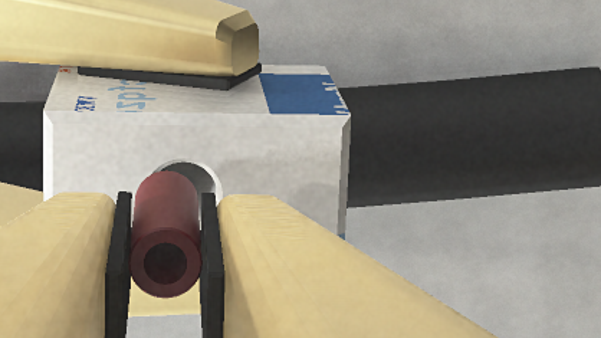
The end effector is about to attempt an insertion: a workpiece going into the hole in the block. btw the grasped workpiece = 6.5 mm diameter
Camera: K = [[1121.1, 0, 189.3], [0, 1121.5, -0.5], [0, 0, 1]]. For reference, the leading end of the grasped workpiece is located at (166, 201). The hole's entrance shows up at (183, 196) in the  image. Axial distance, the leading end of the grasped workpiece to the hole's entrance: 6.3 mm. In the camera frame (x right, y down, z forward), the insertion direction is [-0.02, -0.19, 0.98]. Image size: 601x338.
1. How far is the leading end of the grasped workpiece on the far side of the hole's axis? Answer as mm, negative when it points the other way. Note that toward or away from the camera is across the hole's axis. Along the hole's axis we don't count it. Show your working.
Leading end at (166, 201), hole at (183, 196)
Gap along the axis ≈ 6.3 mm
Pushed straight in, it lands at (166, 179)
Its miss has a component of 16.5 px closer to the camera
Scale that way ≈ 8.75 px/mm
Offset = 16.5 / 8.75 = 1.9 mm
So: -1.9

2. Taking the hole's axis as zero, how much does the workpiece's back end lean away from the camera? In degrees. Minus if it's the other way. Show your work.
Leading end at (166, 201)
10 mm back along its center line: (165, 234)
If it were straight, that would be at (166, 240)
The difference has a component of 6.1 px closer to the camera
At about 10.01 px/mm, that's 6.1 / 10.01 = 0.6 mm
Its back end leans asin(0.6 / 10) = 3° that way, so its leading end points farther from the camera
So: -3

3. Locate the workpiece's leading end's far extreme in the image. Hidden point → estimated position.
(166, 231)

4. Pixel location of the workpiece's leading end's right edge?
(198, 201)

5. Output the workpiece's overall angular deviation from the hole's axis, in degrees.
4
